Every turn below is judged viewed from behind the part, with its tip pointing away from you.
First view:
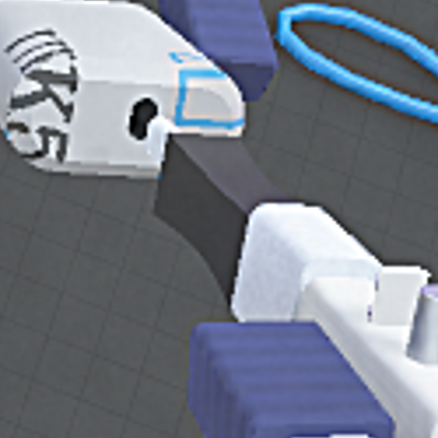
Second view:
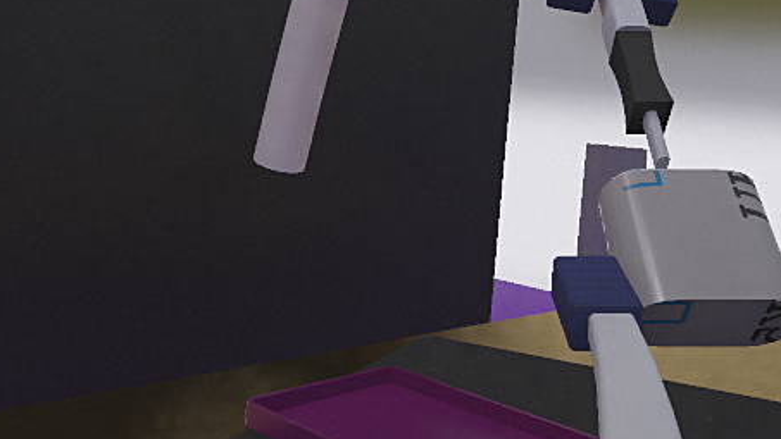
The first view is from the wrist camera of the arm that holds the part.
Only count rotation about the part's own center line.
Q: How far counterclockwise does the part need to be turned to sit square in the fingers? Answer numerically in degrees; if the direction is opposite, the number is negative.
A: 7
